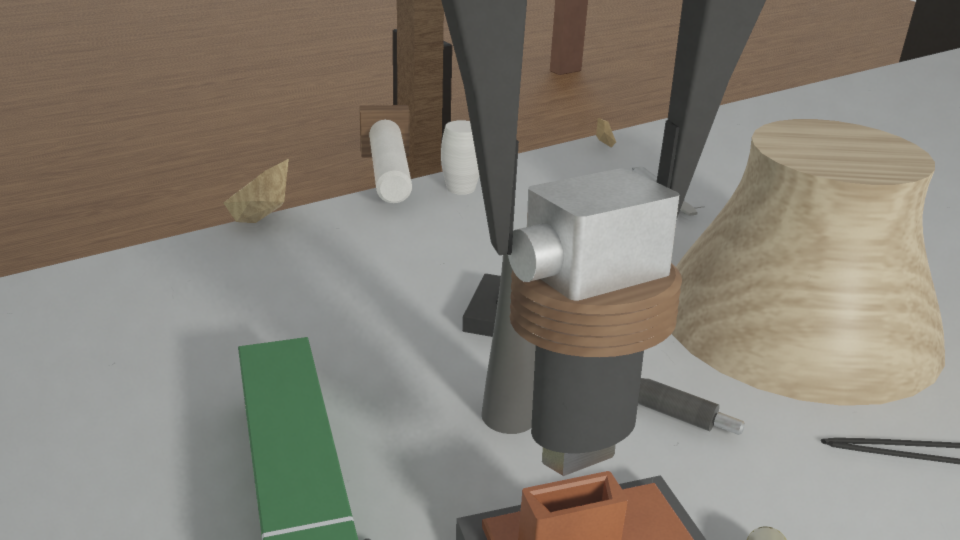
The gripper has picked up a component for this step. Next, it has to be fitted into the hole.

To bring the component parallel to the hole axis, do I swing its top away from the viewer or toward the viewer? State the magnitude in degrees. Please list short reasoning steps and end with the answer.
If it were straight, the component would be seen about 49° from end-on
It's seen about 52° from end-on
Its top leans 52 - 49 = 3° away from the viewer, so its tip points toward the viewer
=> 3° toward
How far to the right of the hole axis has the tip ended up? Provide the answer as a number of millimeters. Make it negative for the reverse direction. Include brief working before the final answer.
Tip at (581, 459), hole at (574, 494)
Gap along the axis ≈ 10.2 mm
Pushed straight in, it lands at (577, 487)
Its miss has a component of 1.9 px to the right
Scale that way ≈ 3.58 px/mm
Offset = 1.9 / 3.58 = 0.5 mm
=> +0.5
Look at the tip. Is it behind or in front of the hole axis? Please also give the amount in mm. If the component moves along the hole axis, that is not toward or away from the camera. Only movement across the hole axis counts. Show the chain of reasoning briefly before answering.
Tip at (581, 459), hole at (574, 494)
Gap along the axis ≈ 10.2 mm
Pushed straight in, it lands at (577, 487)
Its miss has a component of 7.7 px away from the viewer
Scale that way ≈ 2.49 px/mm
Offset = 7.7 / 2.49 = 3.1 mm
=> 3.1 mm behind
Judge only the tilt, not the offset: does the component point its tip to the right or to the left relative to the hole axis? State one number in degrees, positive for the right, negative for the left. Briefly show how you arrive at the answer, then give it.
Tip at (581, 459)
50 mm back along its center line: (594, 300)
If it were straight, that would be at (600, 307)
The difference has a component of 6.7 px to the left
At about 4.02 px/mm, that's 6.7 / 4.02 = 1.7 mm
Its top leans asin(1.7 / 50) = 2° that way, so its tip points to the right
=> +2
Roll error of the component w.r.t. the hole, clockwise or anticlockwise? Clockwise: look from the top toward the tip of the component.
anticlockwise
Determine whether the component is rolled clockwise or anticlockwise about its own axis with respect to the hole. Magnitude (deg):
12° anticlockwise
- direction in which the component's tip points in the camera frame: [-0.02, 0.90, 0.44]
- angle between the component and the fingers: 4°
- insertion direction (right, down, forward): [-0.04, 0.87, 0.50]
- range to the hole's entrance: 25.6 cm
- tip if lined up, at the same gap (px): (578, 467)
